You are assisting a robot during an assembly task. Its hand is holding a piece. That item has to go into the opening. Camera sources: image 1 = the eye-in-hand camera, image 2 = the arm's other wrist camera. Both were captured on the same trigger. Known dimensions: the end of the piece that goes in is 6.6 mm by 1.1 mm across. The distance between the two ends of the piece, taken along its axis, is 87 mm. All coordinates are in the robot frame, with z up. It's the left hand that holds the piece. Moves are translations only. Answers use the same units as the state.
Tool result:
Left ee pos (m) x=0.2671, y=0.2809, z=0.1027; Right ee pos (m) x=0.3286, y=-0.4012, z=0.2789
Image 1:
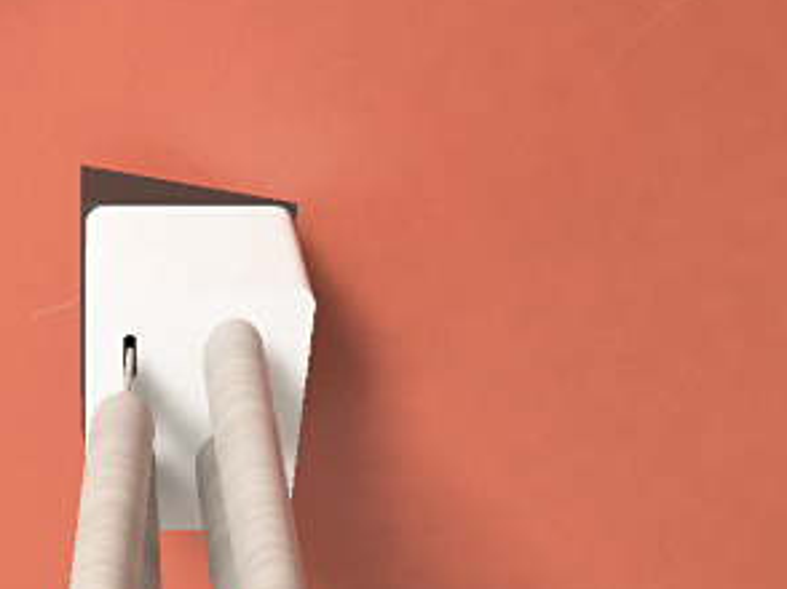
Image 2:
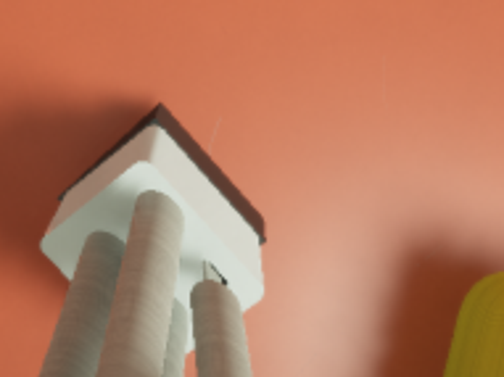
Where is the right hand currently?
x=0.3286, y=-0.4012, z=0.2789
